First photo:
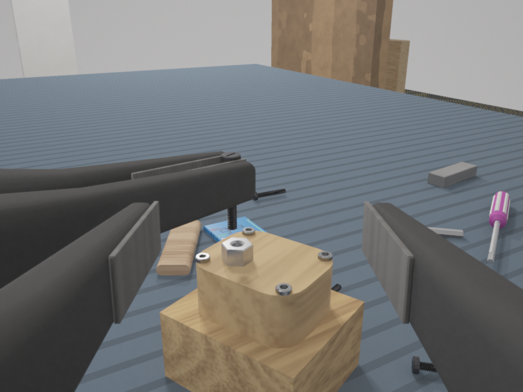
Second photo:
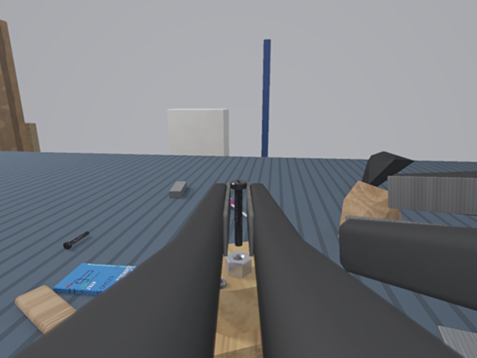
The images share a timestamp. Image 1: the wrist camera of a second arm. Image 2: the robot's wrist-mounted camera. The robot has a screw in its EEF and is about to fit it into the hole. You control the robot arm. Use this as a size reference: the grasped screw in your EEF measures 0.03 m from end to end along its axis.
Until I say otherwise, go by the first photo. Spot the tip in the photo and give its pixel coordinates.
(232,228)
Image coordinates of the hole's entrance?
(237,243)
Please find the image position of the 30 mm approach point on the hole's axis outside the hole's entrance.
(236,172)
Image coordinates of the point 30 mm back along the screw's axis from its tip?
(230,154)
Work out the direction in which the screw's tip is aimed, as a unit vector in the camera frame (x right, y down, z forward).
[0.00, 0.93, 0.36]
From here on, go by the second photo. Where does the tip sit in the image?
(238,245)
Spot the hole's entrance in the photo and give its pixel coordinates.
(238,257)
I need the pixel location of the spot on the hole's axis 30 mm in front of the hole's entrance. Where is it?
(238,196)
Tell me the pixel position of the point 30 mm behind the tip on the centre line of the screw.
(238,181)
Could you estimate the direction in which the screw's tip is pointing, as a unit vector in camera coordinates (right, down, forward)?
[0.00, 0.97, 0.25]
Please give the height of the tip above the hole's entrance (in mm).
7 mm
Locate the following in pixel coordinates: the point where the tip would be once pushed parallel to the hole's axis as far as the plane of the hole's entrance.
(238,259)
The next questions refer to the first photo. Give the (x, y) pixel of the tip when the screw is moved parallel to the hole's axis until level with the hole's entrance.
(232,245)
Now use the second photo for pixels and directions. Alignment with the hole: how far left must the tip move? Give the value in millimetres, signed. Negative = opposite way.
0
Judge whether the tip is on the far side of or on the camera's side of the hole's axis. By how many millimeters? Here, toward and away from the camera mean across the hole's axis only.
camera's side, 2 mm
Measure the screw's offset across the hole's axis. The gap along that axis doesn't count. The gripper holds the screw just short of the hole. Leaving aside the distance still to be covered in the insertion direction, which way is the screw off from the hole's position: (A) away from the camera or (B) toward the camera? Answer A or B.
B
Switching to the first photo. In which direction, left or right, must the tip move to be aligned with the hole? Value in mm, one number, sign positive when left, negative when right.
-2
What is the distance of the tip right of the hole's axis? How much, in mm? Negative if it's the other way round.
-2
